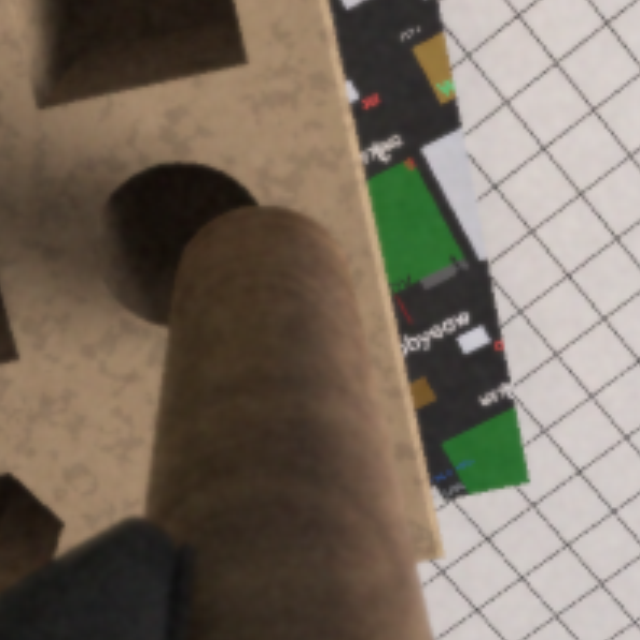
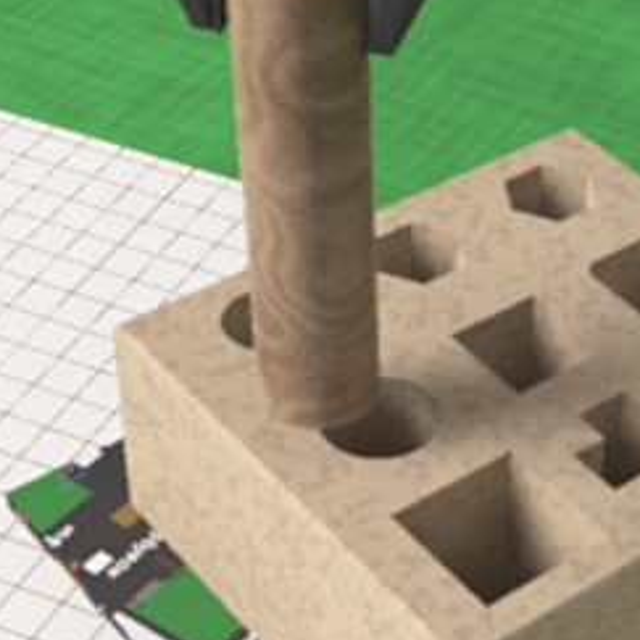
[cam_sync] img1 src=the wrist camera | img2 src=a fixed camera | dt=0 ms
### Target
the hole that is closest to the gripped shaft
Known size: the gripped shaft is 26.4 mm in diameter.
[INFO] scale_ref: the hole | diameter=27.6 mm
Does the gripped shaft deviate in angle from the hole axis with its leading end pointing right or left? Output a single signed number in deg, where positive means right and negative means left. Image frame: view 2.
1
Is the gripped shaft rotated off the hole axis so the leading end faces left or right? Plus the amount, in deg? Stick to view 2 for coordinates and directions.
1 deg right
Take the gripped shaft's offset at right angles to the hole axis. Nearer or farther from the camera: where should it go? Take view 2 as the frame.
farther
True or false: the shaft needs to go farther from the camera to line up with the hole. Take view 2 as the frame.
True
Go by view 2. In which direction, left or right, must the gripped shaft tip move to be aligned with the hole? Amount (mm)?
12.9 mm right
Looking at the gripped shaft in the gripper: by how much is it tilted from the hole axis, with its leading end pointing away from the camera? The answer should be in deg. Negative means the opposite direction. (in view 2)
-1
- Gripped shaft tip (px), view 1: (263, 288)
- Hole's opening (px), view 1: (182, 246)
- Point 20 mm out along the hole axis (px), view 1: (175, 290)
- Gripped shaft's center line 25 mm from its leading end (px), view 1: (266, 358)
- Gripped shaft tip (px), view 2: (319, 389)
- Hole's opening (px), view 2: (379, 417)
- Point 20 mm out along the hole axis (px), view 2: (378, 348)
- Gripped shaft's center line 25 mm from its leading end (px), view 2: (314, 298)
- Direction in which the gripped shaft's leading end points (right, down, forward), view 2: [-0.05, 0.80, 0.60]
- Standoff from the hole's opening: 10.3 mm
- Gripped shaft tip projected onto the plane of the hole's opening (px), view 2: (320, 423)
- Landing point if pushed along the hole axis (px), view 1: (262, 266)
